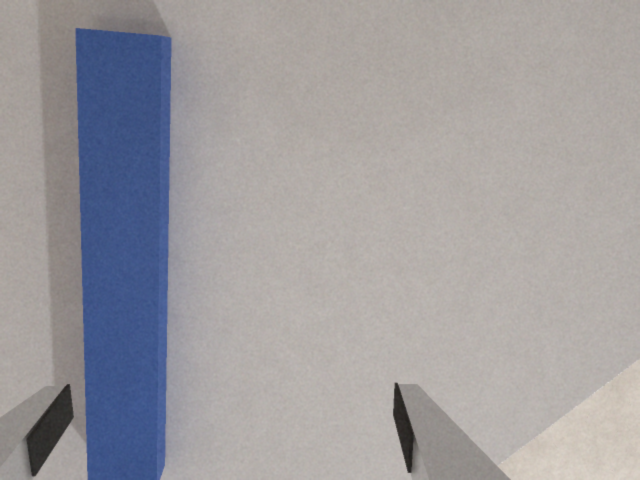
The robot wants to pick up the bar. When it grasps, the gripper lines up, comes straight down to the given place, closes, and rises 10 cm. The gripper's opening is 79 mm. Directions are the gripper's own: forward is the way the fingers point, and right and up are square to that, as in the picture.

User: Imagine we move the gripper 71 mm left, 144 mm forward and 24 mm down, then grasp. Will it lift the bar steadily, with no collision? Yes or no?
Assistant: No

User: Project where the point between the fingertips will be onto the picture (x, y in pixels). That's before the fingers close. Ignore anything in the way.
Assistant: (120, 286)

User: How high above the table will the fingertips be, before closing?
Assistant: 28 mm
